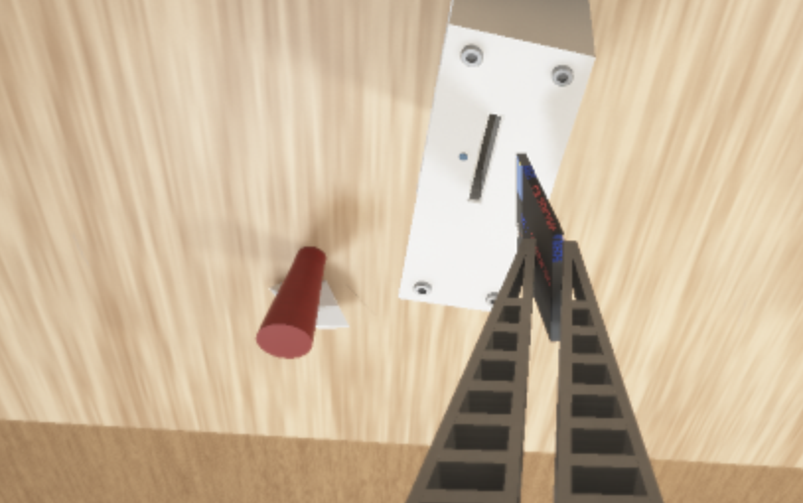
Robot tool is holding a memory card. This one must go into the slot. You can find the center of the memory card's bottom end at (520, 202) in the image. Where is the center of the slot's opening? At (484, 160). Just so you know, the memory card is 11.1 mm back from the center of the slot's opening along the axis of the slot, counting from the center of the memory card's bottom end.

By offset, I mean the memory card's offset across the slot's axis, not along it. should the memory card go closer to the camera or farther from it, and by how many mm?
closer to the camera, 2.2 mm
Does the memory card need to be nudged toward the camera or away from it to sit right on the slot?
Toward it
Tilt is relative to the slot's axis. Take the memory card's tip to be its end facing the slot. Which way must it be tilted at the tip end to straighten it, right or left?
right
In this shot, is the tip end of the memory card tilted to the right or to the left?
It's tilted to the left.
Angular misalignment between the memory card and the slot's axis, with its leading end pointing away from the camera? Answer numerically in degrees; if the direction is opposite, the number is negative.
12.1
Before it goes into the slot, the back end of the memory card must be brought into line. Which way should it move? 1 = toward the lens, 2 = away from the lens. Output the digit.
2
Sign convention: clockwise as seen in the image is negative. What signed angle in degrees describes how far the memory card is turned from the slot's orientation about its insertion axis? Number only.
12.0
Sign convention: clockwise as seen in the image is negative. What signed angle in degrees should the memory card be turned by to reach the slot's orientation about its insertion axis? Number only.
-12.0
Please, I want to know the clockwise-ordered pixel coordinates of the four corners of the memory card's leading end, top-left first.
(515, 152), (525, 151), (525, 249), (516, 250)
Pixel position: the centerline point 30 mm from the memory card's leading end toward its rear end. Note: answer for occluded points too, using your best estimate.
(554, 283)
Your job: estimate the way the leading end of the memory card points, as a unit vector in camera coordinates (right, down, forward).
[-0.27, -0.47, 0.84]
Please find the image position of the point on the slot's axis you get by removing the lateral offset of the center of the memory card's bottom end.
(481, 192)
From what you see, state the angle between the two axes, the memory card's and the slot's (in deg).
16.9°
